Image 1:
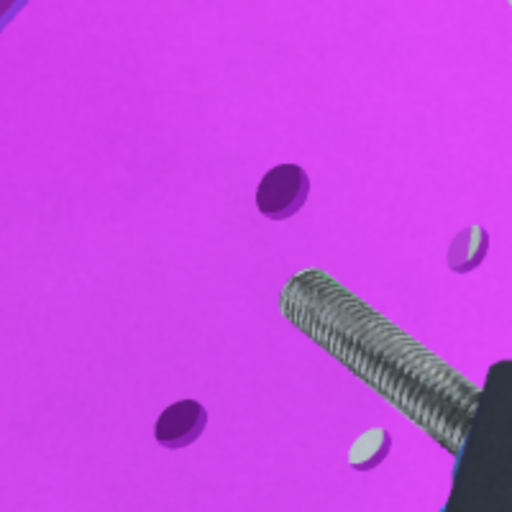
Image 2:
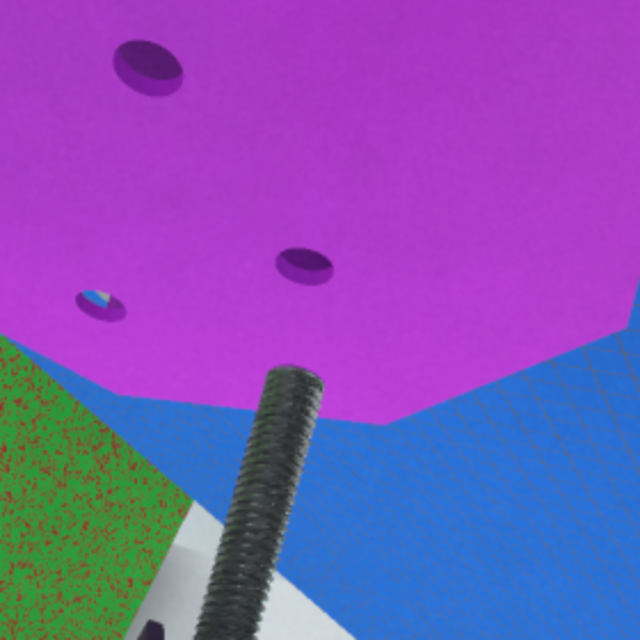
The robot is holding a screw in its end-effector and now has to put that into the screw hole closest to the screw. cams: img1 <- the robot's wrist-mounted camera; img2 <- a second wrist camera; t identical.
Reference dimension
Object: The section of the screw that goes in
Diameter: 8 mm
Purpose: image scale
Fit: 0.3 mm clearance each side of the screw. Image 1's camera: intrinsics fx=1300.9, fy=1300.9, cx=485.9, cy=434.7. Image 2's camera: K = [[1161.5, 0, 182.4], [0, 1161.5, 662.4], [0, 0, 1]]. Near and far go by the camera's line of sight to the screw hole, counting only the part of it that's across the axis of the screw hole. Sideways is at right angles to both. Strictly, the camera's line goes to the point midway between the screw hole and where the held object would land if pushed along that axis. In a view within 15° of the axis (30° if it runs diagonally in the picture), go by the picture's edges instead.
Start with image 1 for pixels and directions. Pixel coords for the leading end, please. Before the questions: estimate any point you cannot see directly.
[303, 294]

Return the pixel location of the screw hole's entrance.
[283, 191]

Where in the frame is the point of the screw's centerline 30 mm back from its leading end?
[450, 409]

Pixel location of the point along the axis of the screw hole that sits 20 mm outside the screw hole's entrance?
[359, 251]

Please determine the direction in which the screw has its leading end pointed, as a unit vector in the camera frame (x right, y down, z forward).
[-0.64, -0.50, 0.59]

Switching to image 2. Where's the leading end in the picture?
[296, 379]

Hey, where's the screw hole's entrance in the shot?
[304, 267]

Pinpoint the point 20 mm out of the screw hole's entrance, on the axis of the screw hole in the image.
[273, 390]

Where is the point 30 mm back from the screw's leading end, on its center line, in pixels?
[236, 596]

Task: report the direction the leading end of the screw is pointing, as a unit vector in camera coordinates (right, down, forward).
[0.27, -0.94, 0.21]

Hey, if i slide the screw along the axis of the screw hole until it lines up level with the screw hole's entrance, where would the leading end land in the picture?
[333, 227]

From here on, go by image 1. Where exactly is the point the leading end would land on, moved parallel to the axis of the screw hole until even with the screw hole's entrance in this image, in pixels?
[218, 219]

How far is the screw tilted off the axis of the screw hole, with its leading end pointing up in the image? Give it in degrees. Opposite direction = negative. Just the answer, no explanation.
-2.0

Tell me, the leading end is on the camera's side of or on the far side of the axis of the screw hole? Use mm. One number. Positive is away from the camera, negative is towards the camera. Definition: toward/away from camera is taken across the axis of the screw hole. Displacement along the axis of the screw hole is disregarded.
-5.5

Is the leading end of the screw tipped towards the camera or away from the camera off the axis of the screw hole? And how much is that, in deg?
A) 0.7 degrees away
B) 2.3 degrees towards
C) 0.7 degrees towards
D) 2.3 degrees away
B
